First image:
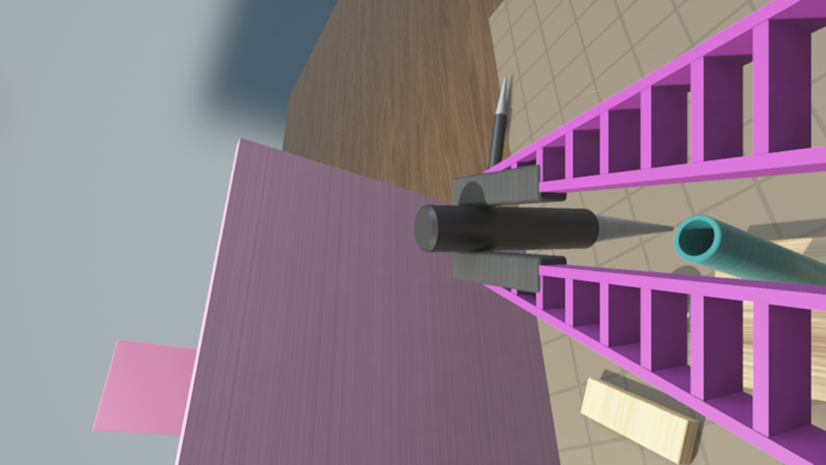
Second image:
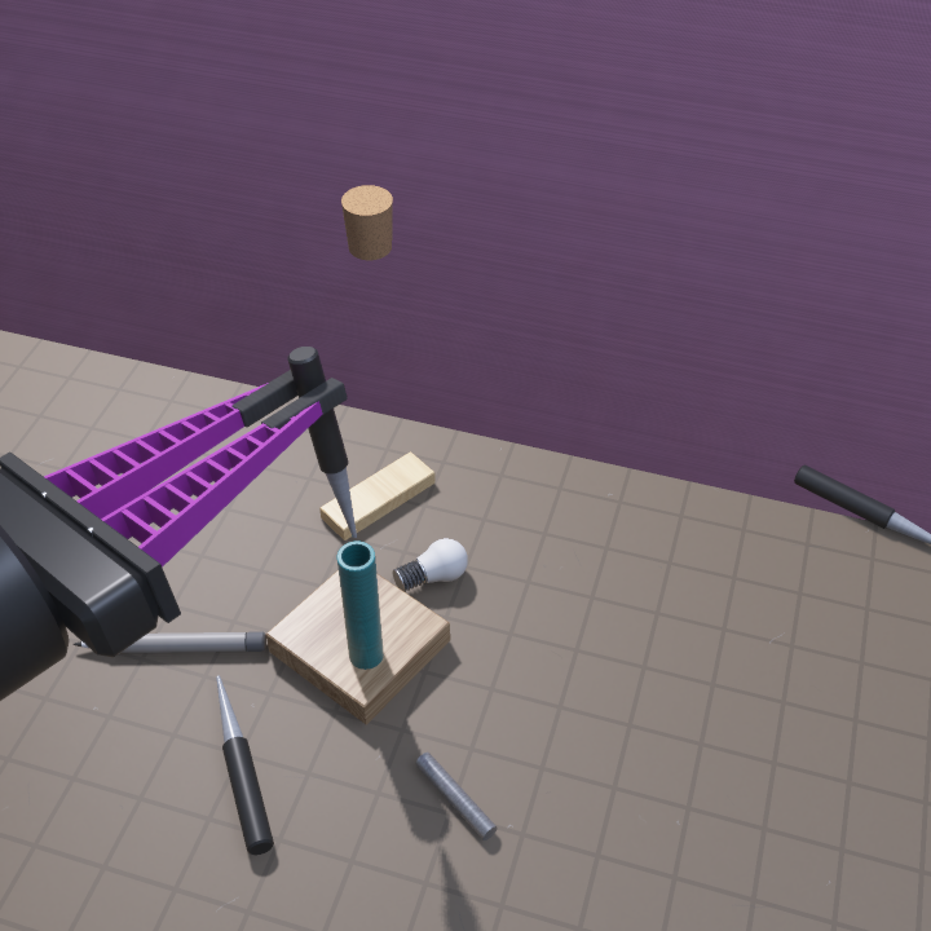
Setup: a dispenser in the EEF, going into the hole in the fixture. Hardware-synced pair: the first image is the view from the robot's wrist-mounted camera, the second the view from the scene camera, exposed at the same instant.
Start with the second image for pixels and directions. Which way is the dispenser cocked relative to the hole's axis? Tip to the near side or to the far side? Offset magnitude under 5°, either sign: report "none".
Near side

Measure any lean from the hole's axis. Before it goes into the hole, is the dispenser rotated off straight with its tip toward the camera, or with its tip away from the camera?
It's rotated with its tip toward the camera.

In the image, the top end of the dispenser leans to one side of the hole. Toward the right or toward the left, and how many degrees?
Toward the left, 8°

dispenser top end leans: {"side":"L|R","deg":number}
{"side":"L","deg":8}
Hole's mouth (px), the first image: (695, 237)
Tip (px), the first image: (671, 228)
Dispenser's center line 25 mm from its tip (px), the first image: (618, 228)
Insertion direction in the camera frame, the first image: [0.86, 0.24, 0.44]
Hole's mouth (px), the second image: (355, 555)
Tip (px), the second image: (354, 536)
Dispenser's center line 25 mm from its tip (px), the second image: (342, 492)
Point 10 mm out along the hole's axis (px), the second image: (354, 541)
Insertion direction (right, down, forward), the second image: [0.00, 0.68, 0.73]
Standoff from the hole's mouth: 13.1 mm
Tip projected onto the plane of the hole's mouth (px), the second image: (356, 555)
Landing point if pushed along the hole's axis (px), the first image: (695, 237)
